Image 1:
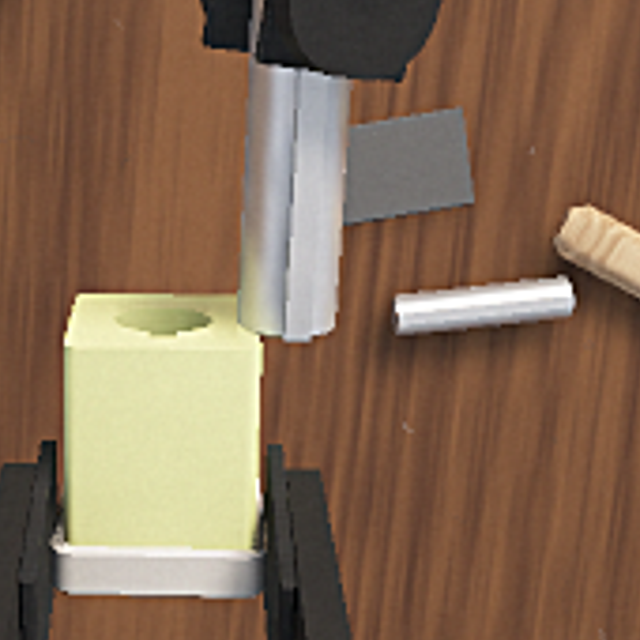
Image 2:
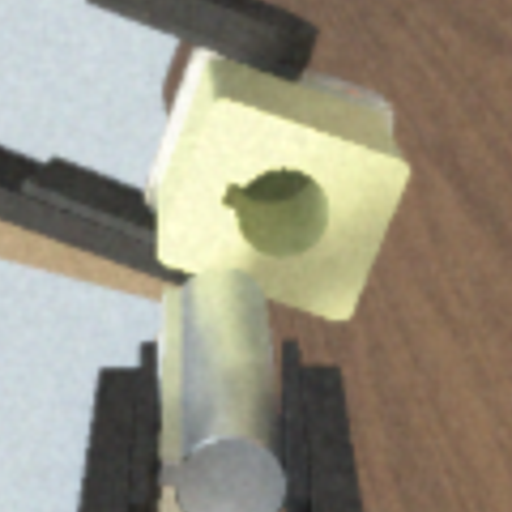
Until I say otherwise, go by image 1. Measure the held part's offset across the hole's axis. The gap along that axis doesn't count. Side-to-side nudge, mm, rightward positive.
-13.6 mm

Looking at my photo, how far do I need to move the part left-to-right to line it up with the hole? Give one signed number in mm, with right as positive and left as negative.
-13.6 mm

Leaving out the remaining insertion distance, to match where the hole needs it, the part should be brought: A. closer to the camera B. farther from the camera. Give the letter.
B

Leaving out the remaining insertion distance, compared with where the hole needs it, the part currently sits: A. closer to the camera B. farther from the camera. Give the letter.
A

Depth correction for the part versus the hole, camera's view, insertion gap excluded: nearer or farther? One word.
farther
